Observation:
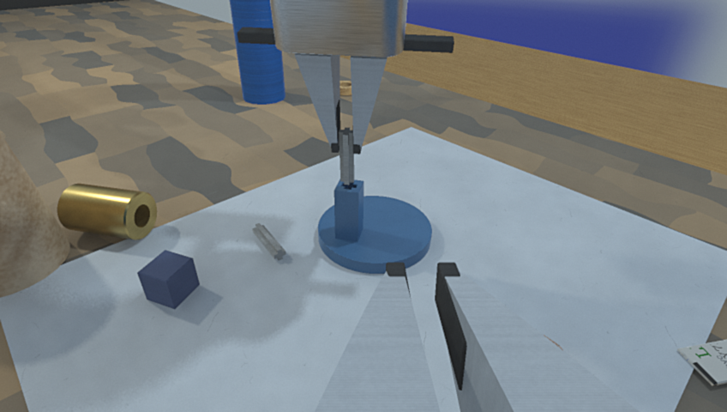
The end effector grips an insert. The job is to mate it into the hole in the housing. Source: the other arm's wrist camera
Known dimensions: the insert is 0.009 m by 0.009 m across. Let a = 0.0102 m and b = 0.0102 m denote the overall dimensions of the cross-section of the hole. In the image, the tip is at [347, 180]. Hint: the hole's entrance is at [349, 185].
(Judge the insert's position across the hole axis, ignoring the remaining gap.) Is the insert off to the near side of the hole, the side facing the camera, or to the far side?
near

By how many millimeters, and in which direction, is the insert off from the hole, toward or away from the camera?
2.8 mm toward the camera

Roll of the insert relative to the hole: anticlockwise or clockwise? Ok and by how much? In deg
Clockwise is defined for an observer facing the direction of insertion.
Unclear from this view: probably between 21 deg clockwise and 15 deg anticlockwise. A closer look or another angle would help.

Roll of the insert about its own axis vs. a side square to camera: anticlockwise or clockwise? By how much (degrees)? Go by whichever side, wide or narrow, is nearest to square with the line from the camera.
Hard to tell from this view: somewhere between 20 deg clockwise and 16 deg anticlockwise. I'd look again from closer, or from another side.

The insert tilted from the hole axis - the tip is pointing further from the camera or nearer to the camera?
further

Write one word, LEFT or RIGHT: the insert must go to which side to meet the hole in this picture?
RIGHT

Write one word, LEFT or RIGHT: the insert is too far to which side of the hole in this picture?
LEFT
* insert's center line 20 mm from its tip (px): [346, 155]
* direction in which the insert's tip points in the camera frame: [-0.01, 0.76, 0.65]
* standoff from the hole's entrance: 5.2 mm
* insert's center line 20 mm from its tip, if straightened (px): [347, 153]
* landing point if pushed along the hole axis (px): [347, 187]
